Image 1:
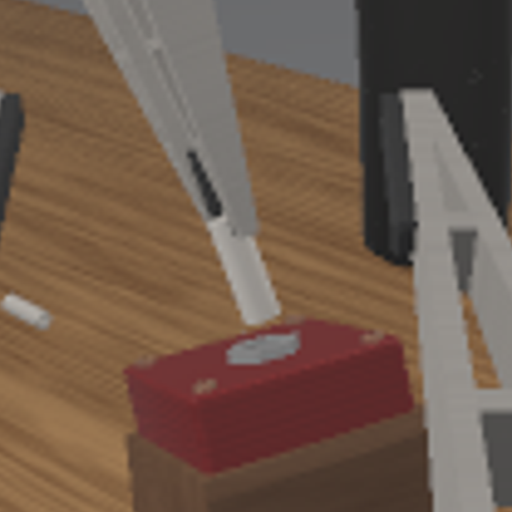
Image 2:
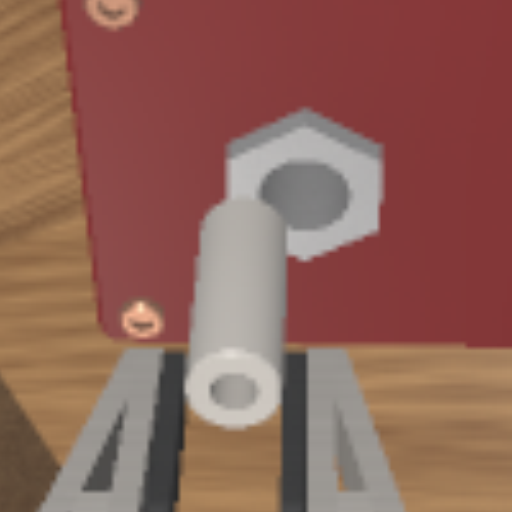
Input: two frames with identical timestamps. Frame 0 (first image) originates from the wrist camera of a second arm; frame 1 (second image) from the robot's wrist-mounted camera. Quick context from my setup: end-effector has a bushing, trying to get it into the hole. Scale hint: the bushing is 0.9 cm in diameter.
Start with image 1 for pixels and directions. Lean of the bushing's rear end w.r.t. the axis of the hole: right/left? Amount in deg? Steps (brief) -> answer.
Tip at [263, 317]
20 mm back along its center line: [234, 240]
If it were straight, that would be at [245, 237]
The difference has a component of 12.2 px left
At about 4.21 px/mm, that's 12.2 / 4.21 = 2.9 mm
Its rear end leans asin(2.9 / 20) = 8° that way, so its tip points right
Answer: Left, 8°
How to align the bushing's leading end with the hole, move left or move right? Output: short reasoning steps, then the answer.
Tip at [263, 317], hole at [262, 343]
Gap along the axis ≈ 7.2 mm
Pushed straight in, it lands at [269, 346]
Its miss has a component of 5.9 px right
Scale that way ≈ 4.12 px/mm
Offset = 5.9 / 4.12 = 1.4 mm
Answer: Left
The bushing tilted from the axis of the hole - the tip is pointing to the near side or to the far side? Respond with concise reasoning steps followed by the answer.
If it were straight, the bushing would be seen about 80° from end-on
It's seen about 78° from end-on
Its rear end leans 80 - 78 = 2° to the near side, so its tip points to the far side
Answer: Far side
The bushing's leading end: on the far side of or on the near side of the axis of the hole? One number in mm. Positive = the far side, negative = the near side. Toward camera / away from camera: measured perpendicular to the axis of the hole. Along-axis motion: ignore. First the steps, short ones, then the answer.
Image 1: tip at [263, 317], hole at [262, 343]
Image 2: tip at [244, 235], hole at [304, 196]
Let g be the gap along the axis, d the offset away from image 1's camera, and s the offset to the right in image 1
s ≈ 1.4 mm
In image 1 it looks 5.9 mm out along the axis: 0.98 g + 0.19 d = 5.9
In image 2 it looks -6.2 mm across the axis (right is positive): 0.94 d - 0.33 s = -6.2
Solving: g = 7.2 mm, d = -6.1 mm
Answer: -6.1
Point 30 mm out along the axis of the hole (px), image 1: [237, 224]
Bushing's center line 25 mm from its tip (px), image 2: [234, 383]
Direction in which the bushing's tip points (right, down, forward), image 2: [0.00, -0.64, 0.77]
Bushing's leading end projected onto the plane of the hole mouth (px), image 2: [246, 190]
